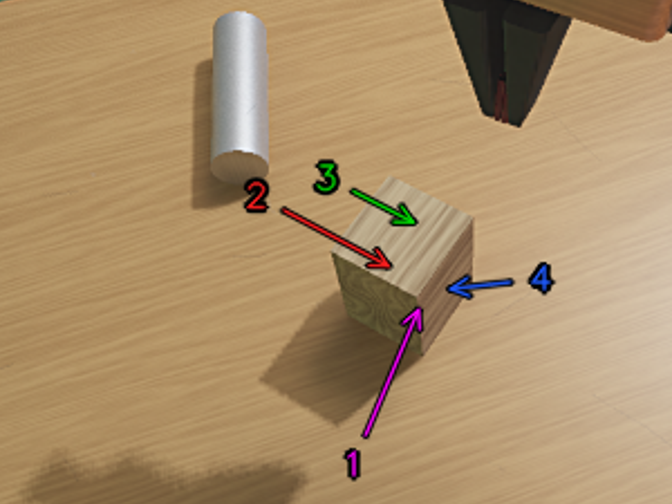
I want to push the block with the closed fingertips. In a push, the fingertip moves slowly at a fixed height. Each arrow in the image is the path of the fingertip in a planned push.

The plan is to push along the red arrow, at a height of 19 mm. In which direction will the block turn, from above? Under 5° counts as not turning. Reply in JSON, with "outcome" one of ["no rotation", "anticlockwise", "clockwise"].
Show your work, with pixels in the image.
The push goes from (283, 210) to (388, 265).
In the image, it goes mostly right.
The center of mass is at (406, 268). Projected to the push's height, it's at (407, 276).
The push's line passes through the center of mass.
Pushing right, through the center of mass, slides it with almost no turn.
Answer: {"outcome": "no rotation"}
